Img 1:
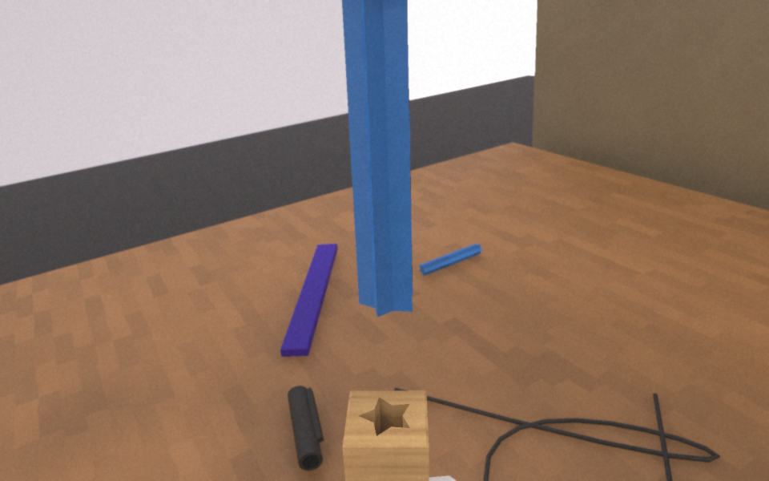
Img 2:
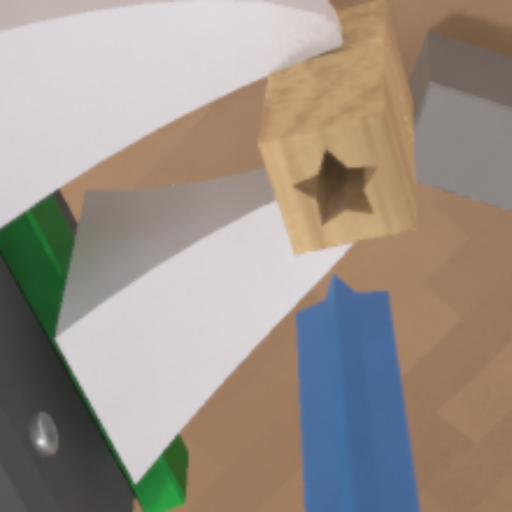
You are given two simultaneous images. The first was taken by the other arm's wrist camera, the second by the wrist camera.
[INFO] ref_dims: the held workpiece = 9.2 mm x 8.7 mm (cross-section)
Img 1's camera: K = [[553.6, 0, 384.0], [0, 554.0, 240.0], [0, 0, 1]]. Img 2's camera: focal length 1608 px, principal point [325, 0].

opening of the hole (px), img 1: [386, 415]
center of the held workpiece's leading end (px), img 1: [388, 303]
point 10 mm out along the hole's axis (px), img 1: [384, 370]
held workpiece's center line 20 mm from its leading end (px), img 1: [384, 183]
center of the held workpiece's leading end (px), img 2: [345, 314]
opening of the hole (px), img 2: [338, 188]
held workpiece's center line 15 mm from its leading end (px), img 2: [354, 410]
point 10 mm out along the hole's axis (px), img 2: [335, 237]
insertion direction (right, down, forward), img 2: [0.03, -0.39, 0.92]
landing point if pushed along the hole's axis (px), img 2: [350, 194]
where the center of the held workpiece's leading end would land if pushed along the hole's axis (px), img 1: [392, 411]
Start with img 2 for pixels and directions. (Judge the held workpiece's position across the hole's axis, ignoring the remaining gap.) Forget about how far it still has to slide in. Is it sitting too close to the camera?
No
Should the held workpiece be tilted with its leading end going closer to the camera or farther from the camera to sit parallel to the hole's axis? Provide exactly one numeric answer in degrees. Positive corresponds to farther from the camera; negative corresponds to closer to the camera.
-1
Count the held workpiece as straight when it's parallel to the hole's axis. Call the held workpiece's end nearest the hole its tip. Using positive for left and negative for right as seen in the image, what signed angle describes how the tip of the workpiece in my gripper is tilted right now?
4°
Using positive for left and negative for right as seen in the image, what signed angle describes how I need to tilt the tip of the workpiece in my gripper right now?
-4°
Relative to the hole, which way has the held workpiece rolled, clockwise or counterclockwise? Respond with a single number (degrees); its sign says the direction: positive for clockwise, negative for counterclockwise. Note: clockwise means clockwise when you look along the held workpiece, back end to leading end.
1
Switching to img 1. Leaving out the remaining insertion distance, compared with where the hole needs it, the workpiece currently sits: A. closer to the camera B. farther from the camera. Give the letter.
B
